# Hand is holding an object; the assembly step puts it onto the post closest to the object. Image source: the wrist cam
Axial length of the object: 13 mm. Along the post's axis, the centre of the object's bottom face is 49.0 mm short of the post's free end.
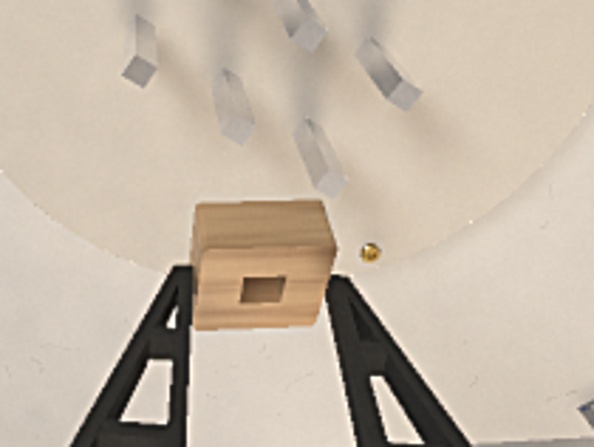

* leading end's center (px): [251, 242]
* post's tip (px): [238, 130]
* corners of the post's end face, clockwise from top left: [235, 113], [256, 126], [241, 146], [220, 133]
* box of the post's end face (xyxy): [220, 113, 256, 146]
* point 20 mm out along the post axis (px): [247, 164]
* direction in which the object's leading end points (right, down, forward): [-0.07, -0.66, 0.74]
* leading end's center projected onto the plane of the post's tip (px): [229, 143]
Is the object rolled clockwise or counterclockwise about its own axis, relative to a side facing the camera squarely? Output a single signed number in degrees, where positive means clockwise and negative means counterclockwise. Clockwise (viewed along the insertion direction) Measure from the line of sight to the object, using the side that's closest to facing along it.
15
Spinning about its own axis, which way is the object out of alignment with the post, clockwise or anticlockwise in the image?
It's out anticlockwise.
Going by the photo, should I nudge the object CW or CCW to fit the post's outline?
Nudge it 31° CW.
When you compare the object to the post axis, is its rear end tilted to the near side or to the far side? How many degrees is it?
17° to the far side
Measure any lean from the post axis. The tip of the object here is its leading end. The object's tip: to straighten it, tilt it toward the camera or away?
Away, by 17°.
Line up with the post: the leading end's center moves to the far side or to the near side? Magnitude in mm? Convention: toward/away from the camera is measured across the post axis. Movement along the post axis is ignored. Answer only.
3 mm to the near side
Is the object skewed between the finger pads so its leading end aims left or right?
left
